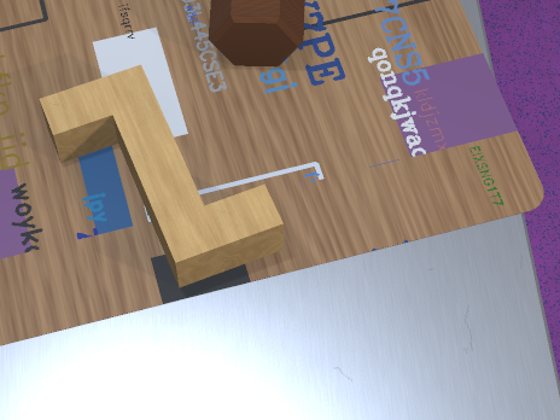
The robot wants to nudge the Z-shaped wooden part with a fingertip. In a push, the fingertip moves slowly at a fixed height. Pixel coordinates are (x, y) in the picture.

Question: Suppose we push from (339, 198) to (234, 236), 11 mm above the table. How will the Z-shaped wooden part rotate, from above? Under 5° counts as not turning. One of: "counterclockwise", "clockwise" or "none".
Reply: clockwise
